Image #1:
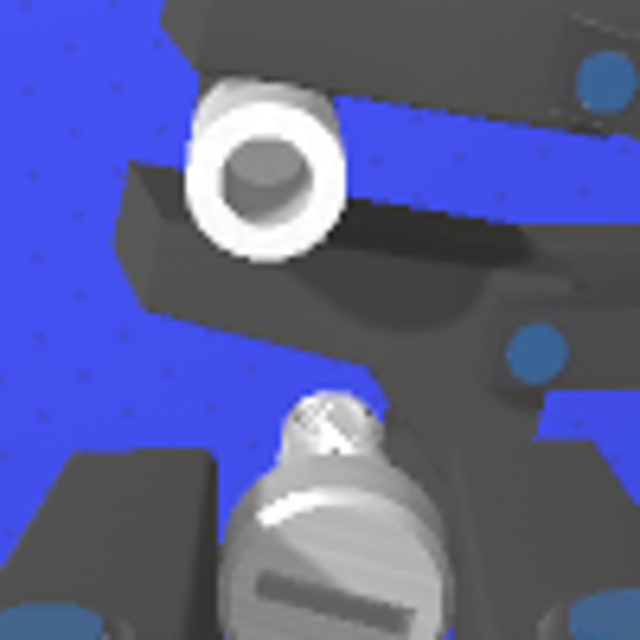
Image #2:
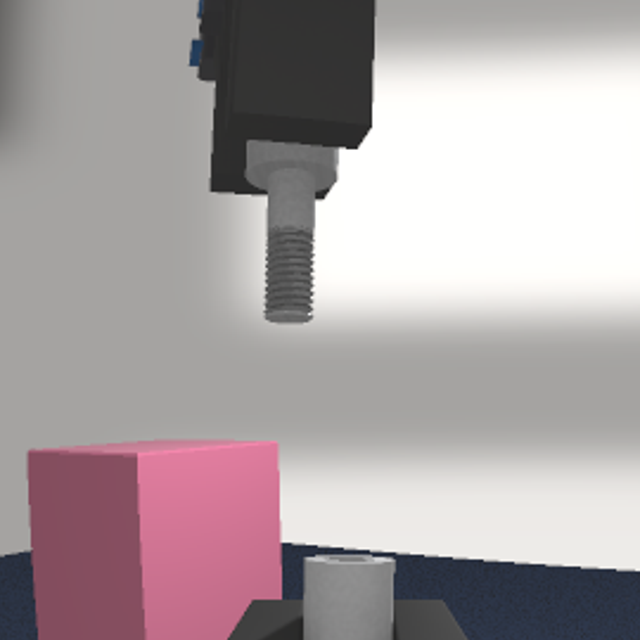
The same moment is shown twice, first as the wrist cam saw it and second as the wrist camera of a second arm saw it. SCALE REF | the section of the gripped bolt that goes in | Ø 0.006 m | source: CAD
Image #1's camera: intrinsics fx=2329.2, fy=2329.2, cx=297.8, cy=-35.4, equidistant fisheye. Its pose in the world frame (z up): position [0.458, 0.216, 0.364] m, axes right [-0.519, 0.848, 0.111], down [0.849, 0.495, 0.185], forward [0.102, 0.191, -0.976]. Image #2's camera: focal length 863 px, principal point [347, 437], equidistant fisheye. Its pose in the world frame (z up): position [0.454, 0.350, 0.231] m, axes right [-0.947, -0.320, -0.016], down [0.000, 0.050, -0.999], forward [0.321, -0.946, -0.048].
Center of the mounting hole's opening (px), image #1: [266, 181]
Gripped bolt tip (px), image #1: [332, 439]
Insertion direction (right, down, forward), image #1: [-0.02, -0.14, 0.99]
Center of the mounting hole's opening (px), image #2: [349, 559]
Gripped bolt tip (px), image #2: [288, 319]
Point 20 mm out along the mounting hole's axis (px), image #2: [351, 396]
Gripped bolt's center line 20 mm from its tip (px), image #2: [292, 162]
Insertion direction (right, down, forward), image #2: [-0.01, 1.00, -0.06]
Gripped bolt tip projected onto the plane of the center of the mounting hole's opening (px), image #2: [284, 562]
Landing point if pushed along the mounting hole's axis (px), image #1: [319, 302]

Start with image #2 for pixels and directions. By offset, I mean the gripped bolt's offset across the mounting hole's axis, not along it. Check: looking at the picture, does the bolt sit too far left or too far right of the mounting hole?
Too far left

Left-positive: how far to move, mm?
-7.7 mm

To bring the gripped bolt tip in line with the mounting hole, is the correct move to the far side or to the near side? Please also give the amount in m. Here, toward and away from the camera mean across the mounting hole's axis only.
Far side, 0.0052 m

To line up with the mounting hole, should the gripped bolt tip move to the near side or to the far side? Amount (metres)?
Far side, 0.0052 m

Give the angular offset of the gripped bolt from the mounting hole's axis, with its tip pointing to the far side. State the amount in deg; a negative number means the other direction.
-1.3
